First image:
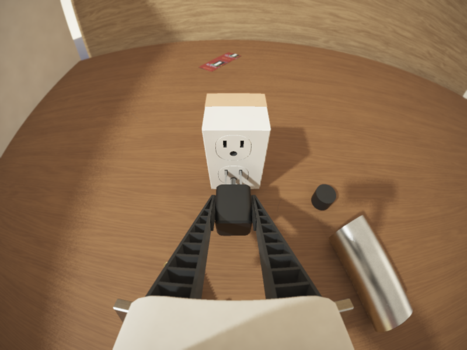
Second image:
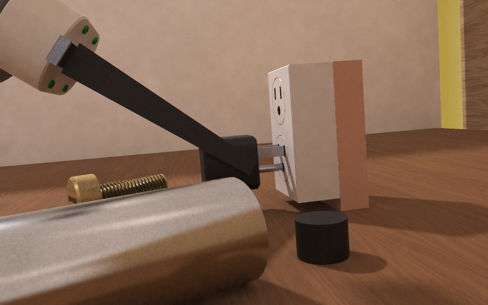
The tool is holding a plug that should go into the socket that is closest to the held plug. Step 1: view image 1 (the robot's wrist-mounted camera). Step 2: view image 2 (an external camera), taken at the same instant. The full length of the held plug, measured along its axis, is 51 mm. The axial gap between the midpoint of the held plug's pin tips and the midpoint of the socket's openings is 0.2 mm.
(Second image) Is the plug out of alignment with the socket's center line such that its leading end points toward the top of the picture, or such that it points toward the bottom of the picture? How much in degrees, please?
0°
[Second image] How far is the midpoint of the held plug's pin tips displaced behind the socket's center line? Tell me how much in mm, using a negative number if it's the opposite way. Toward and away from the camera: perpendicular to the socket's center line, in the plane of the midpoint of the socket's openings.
0
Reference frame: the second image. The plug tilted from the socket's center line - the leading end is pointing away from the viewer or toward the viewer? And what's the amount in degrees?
0°
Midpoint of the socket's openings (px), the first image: [233, 175]
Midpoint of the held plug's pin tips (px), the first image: [233, 175]
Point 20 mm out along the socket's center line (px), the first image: [233, 195]
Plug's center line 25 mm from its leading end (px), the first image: [233, 200]
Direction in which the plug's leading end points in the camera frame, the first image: [-0.01, -0.83, 0.56]
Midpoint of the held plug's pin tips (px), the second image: [281, 157]
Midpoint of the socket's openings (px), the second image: [282, 158]
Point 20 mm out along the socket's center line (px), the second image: [251, 161]
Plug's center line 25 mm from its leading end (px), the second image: [243, 161]
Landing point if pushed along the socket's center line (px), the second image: [282, 157]
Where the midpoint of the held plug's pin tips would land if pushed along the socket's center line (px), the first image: [233, 175]
